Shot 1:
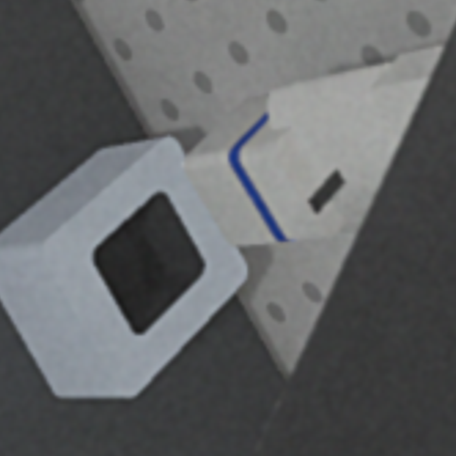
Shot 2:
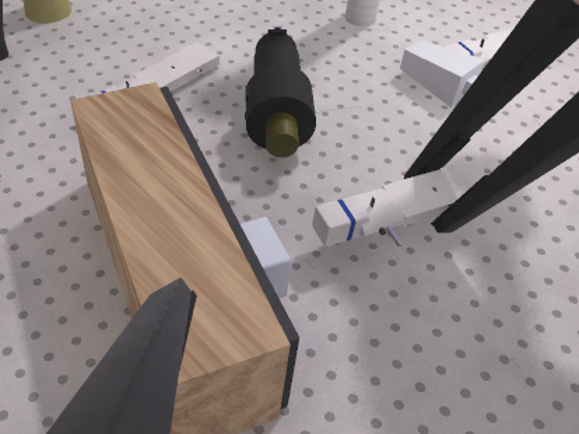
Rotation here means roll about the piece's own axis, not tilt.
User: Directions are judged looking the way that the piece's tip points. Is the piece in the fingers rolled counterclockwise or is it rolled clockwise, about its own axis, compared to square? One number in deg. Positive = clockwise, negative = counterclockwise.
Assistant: +8
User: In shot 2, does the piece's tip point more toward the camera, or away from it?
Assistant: toward
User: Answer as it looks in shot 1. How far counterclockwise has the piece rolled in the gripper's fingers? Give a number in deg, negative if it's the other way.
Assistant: -8
